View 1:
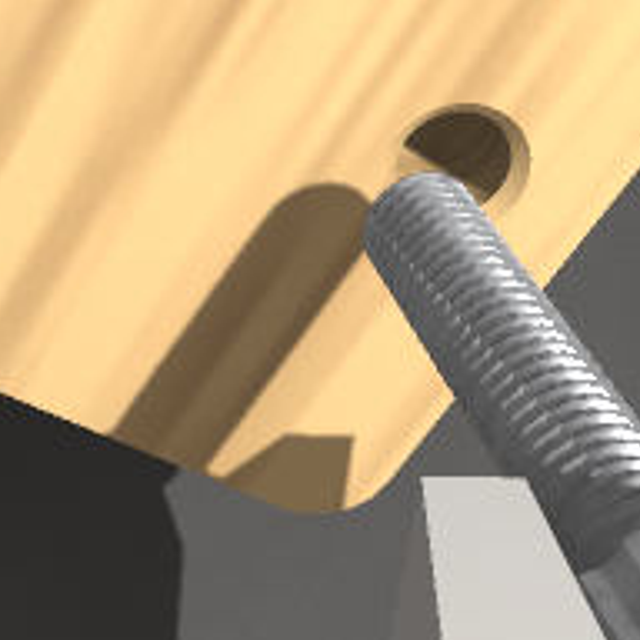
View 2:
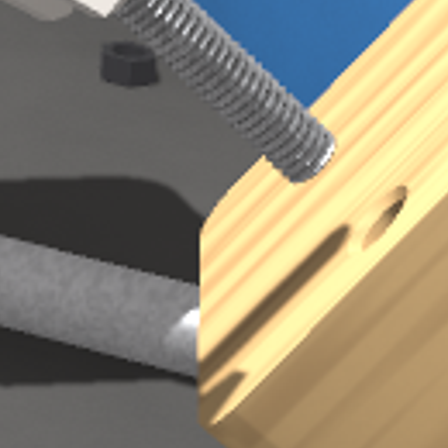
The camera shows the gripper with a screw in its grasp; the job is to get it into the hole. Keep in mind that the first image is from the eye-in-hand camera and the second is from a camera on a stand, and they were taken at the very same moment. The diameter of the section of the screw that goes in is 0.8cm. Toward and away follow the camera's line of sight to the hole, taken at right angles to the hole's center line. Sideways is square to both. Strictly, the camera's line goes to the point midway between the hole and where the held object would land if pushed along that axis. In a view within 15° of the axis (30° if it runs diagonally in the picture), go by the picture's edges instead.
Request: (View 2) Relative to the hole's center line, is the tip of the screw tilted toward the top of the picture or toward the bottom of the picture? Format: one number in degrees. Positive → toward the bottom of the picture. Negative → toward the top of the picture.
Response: +3

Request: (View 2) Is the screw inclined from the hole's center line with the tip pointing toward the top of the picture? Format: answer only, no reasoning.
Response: no

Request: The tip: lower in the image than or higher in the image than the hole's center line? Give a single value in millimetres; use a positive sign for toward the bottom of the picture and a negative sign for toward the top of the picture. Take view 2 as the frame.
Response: -0.5

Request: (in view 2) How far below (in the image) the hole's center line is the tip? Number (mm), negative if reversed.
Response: -0.5

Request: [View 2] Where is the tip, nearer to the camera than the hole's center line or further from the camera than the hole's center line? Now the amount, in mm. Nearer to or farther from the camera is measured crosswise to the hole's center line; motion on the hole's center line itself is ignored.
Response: further, 4.6 mm

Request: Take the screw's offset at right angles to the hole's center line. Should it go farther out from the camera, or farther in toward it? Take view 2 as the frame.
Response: Farther in toward the camera, 4.6 mm.

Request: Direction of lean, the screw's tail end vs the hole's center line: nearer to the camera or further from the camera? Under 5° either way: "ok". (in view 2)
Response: nearer
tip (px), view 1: [416, 222]
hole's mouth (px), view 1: [455, 172]
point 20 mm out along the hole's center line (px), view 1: [509, 329]
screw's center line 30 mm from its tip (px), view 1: [600, 495]
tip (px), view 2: [312, 160]
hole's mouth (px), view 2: [377, 220]
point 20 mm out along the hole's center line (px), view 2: [251, 113]
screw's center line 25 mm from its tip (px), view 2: [172, 25]
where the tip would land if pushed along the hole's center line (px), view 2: [371, 209]
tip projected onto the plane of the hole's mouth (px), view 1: [396, 153]
